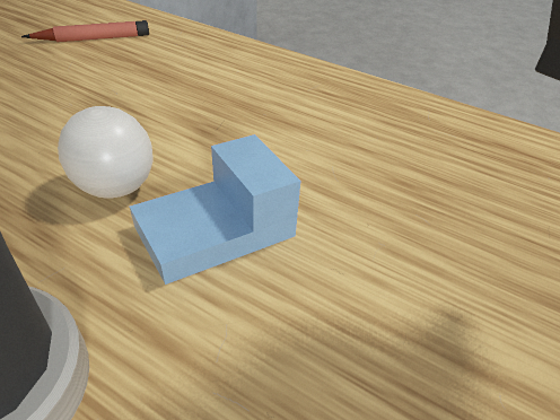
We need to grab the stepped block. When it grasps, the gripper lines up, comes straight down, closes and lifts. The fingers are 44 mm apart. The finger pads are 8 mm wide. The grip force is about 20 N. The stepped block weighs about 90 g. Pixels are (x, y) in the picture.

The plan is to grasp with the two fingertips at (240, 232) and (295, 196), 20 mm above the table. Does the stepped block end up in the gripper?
Yes.
